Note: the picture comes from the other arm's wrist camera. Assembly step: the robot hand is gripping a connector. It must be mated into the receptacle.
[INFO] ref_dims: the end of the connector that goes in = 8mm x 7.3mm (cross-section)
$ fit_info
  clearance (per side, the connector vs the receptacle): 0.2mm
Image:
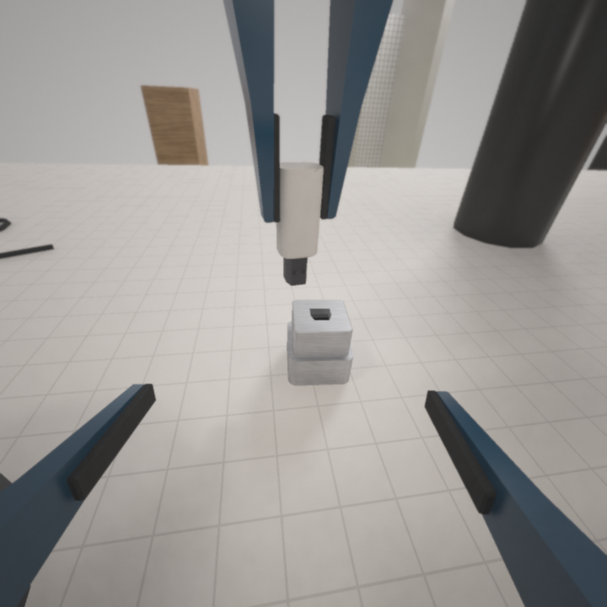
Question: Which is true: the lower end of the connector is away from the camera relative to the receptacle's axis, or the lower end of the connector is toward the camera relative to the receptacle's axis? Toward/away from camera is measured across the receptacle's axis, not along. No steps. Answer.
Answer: away
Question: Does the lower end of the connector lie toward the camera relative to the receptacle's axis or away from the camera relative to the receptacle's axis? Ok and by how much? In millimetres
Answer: away, 1.9 mm
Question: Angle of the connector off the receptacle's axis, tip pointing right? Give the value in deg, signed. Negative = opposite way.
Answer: 0
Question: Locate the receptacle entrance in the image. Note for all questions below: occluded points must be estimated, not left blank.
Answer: (320, 314)
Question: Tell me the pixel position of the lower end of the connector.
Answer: (295, 280)
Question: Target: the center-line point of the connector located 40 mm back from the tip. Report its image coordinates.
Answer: (299, 166)
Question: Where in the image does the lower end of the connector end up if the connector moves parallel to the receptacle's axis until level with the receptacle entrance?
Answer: (294, 309)
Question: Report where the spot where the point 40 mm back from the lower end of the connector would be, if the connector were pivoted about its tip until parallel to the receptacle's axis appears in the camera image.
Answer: (299, 166)
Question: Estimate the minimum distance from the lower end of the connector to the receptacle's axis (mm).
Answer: 10.6 mm
